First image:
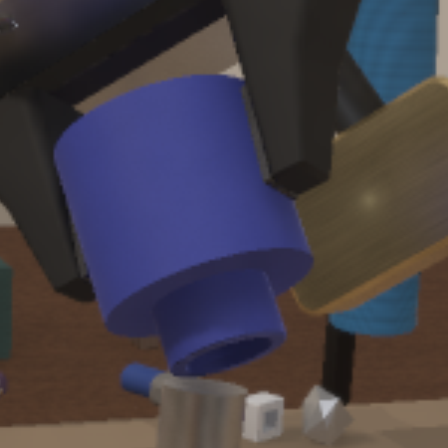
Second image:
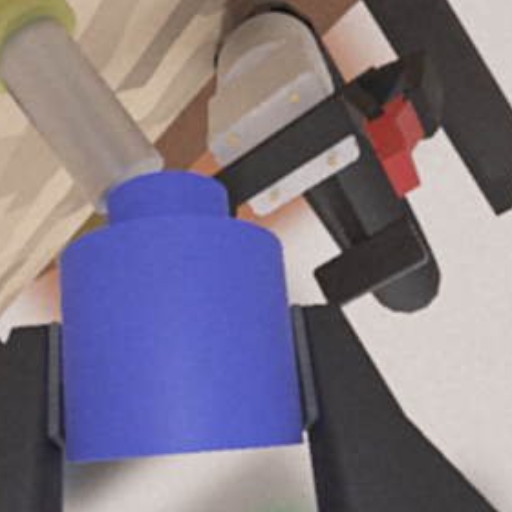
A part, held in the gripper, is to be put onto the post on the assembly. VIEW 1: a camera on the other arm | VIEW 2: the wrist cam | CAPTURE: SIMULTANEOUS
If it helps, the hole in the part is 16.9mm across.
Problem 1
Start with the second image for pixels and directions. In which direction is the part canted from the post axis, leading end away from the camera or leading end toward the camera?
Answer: Away
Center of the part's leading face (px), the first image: (229, 355)
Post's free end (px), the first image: (205, 386)
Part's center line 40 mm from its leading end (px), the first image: (165, 158)
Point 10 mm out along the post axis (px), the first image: (211, 332)
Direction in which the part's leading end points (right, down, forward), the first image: [0.29, 0.93, -0.22]
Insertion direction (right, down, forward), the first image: [-0.10, 0.97, 0.20]
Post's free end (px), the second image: (129, 186)
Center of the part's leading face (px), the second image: (166, 201)
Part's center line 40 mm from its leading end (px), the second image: (182, 416)
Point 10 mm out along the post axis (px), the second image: (161, 229)
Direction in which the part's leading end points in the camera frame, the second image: [-0.07, -0.98, 0.17]
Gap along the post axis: 6.4 mm
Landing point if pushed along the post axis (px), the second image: (146, 173)
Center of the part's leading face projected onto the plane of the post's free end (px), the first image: (225, 390)

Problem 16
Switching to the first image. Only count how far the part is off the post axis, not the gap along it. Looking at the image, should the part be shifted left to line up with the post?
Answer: Yes
